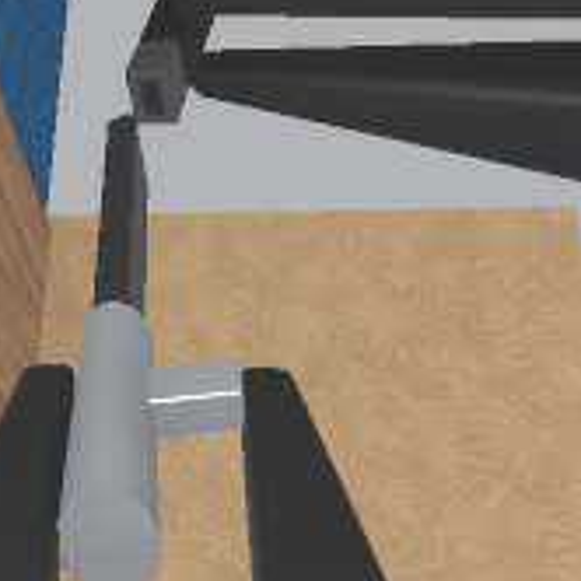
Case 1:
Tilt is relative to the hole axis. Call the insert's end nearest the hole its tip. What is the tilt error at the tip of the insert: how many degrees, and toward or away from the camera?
10° away from the camera
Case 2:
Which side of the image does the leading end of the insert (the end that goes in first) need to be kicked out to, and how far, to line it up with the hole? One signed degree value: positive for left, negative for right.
-10°
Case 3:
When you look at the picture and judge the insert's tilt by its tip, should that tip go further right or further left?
The tip should go further right.
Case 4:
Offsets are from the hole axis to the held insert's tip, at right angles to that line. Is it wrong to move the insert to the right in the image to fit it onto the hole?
No
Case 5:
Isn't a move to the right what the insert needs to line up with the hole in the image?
Yes
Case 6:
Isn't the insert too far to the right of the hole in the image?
No
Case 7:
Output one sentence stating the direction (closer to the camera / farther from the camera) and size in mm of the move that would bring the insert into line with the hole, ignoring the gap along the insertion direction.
Move it 1.2 mm farther from the camera.
